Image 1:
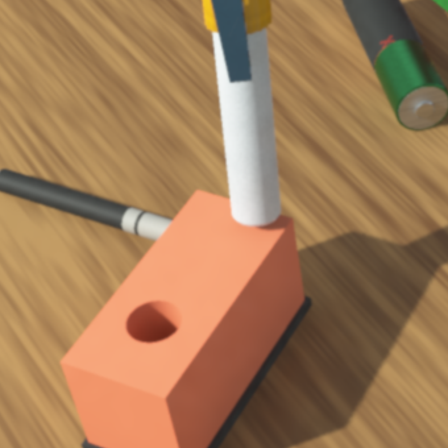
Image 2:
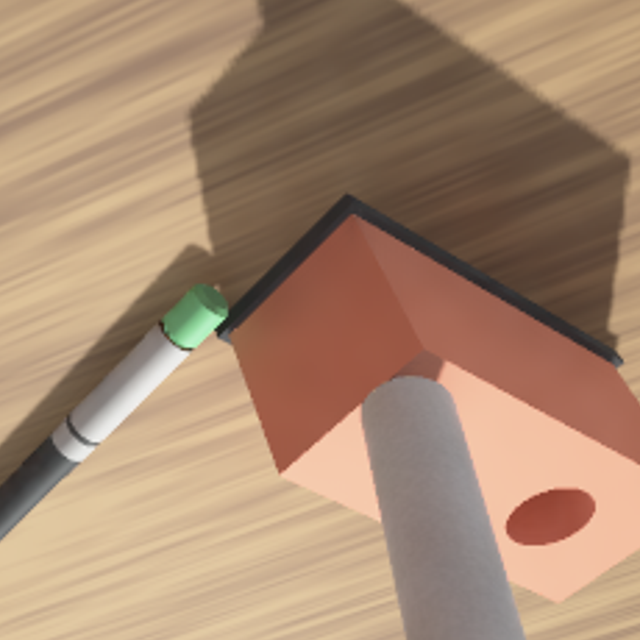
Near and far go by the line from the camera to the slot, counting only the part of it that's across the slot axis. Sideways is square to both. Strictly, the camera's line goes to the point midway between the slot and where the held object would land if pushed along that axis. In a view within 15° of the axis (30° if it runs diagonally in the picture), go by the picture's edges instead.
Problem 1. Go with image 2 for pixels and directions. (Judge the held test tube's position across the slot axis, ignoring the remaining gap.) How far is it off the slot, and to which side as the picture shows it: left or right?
10.6 mm to the left
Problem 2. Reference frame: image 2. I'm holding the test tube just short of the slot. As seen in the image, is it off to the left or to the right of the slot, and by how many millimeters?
To the left, 10.6 mm
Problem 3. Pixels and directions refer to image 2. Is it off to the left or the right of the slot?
left
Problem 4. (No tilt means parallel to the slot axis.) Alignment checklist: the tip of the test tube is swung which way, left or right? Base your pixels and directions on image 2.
right
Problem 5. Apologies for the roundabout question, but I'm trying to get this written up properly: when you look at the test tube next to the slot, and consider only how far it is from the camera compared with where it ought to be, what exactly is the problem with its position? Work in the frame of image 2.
It's too close to the camera
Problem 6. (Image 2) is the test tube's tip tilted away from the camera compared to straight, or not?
yes
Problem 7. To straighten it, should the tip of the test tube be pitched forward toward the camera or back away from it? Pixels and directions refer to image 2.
The tip should be pitched forward toward the camera.
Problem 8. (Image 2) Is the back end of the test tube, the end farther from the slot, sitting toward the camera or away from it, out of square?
Toward the camera
